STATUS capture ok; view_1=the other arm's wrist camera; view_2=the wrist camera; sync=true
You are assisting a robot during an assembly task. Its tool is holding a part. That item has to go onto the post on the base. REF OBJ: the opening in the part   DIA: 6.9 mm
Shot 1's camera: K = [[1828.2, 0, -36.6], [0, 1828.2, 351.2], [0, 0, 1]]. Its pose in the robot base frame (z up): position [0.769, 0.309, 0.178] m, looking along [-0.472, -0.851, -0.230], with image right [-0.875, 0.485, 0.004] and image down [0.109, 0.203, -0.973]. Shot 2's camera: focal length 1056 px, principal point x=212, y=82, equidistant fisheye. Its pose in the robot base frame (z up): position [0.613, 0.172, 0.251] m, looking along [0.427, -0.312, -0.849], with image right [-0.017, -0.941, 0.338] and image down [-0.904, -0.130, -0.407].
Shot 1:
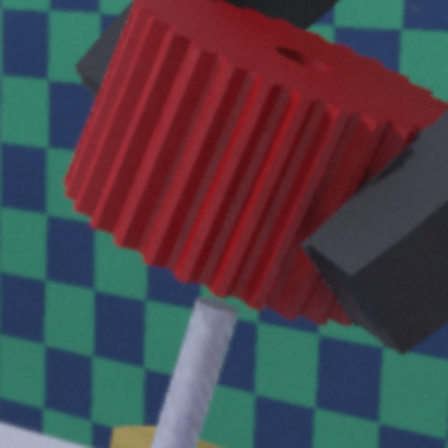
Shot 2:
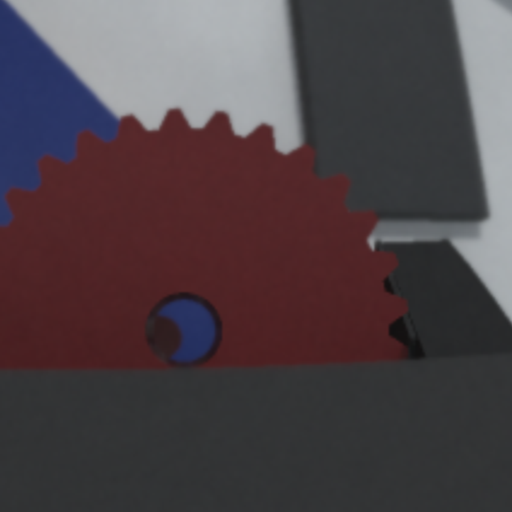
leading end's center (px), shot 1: x=222, y=242
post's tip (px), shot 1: x=218, y=304
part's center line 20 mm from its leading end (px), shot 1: x=289, y=88
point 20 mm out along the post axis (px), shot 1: x=268, y=144
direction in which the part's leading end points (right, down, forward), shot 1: [-0.33, 0.86, 0.38]
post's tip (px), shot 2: x=160, y=337
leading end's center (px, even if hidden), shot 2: x=184, y=330
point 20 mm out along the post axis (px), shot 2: x=183, y=335
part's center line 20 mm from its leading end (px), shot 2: x=183, y=330
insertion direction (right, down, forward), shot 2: [-0.16, 0.25, 0.96]
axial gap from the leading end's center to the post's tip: 7 mm
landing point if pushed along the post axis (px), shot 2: x=175, y=331
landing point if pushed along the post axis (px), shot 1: x=204, y=298
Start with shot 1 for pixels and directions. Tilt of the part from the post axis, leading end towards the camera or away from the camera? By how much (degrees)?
away, 5°
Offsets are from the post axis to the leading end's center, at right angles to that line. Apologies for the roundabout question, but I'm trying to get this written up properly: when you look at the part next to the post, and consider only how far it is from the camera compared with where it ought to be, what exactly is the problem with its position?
It's too far from the camera
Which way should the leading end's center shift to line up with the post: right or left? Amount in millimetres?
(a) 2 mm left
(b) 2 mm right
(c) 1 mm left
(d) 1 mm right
b
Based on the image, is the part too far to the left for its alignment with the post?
Yes
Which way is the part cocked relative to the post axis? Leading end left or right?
left
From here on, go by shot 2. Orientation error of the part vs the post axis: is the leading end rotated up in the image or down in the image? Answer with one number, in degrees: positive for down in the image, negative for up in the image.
-1
